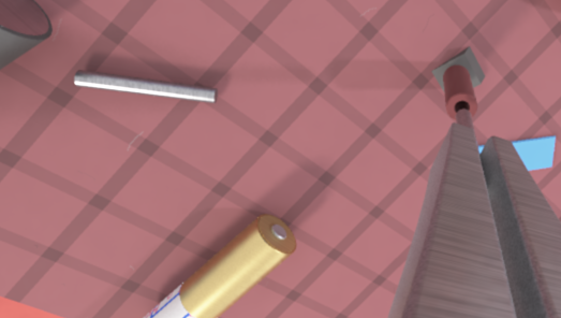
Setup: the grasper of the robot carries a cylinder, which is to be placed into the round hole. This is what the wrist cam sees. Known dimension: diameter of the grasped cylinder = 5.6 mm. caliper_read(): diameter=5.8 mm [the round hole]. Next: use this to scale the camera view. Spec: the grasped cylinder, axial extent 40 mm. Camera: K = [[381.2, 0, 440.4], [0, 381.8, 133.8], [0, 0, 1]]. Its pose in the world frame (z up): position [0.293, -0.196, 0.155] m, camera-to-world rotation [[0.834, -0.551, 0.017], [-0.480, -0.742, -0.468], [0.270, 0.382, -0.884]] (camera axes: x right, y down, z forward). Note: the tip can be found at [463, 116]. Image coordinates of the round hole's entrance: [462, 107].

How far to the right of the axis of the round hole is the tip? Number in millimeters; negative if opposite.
0

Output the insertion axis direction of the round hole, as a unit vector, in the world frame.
[0.27, 0.00, -0.96]

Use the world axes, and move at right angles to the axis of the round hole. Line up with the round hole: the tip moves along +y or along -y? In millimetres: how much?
0 mm

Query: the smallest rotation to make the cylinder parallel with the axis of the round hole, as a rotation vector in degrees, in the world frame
[0, 0, 0]

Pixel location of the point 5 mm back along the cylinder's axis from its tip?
[464, 123]

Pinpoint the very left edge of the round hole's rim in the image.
[454, 109]

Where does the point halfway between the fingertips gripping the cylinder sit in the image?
[469, 154]

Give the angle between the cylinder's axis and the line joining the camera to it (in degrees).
29°

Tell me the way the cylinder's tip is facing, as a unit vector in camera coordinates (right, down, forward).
[-0.04, -0.52, 0.86]

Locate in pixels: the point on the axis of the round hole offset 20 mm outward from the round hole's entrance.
[467, 136]

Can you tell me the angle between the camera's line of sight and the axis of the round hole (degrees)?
28°

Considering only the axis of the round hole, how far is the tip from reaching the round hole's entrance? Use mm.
6 mm

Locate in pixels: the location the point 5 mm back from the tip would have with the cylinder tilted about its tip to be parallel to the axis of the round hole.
[464, 123]

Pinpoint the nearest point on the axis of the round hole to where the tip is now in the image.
[463, 116]

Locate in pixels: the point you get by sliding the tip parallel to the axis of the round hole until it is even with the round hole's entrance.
[461, 107]
